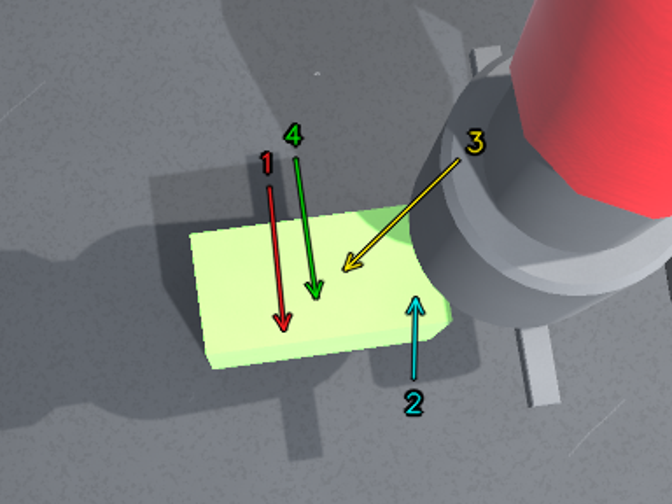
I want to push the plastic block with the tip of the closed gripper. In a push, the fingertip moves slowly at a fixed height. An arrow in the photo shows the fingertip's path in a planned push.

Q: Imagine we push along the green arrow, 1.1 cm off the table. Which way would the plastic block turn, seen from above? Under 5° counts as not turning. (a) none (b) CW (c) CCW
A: a
